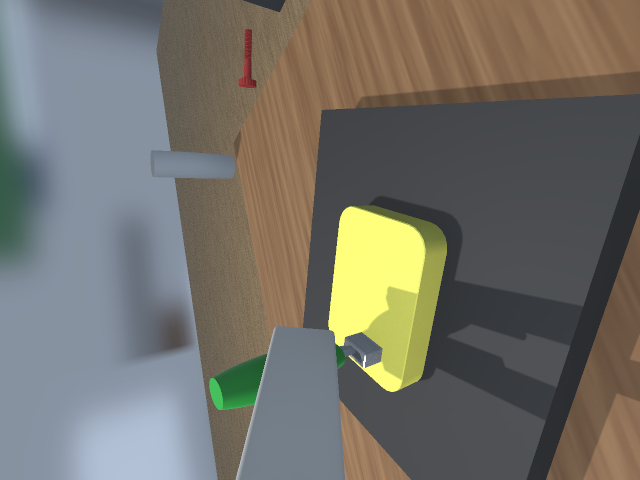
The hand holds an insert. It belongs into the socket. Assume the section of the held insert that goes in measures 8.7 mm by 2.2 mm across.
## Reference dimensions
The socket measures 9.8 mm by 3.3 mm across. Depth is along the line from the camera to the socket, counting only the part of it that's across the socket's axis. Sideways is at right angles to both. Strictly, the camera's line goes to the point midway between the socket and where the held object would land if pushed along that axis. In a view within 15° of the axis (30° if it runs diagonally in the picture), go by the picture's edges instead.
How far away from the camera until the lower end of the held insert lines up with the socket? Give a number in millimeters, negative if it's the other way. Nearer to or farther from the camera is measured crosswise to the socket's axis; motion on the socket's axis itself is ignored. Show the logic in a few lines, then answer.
Leading end at [349, 348], socket at [353, 352]
Gap along the axis ≈ 0.1 mm
Pushed straight in, it lands at [349, 348]
Its miss has a component of 2.3 px further from the camera
Scale that way ≈ 1.48 px/mm
Offset = 2.3 / 1.48 = 1.6 mm
=> -1.6
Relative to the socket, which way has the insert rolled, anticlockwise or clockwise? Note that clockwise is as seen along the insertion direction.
Anticlockwise
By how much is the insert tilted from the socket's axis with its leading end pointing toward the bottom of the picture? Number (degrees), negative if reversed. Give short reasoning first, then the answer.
Leading end at [349, 348]
50 mm back along its center line: [219, 392]
If it were straight, that would be at [219, 392]
The difference has a component of 0.0 px toward the bottom of the picture
At about 3.55 px/mm, that's 0.0 / 3.55 = 0.0 mm
Its back end leans asin(0.0 / 50) = 0° that way
=> 0
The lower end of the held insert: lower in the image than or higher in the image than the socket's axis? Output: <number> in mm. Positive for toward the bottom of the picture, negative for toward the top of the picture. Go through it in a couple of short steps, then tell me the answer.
Leading end at [349, 348], socket at [353, 352]
Gap along the axis ≈ 0.1 mm
Pushed straight in, it lands at [349, 348]
Its miss has a component of 4.9 px toward the top of the picture
Scale that way ≈ 2.78 px/mm
Offset = 4.9 / 2.78 = 1.8 mm
=> -1.8
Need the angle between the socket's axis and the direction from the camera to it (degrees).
55°
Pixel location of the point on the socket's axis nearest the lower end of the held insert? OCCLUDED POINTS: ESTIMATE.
[353, 352]
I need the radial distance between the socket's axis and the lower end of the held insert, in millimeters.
2.4 mm
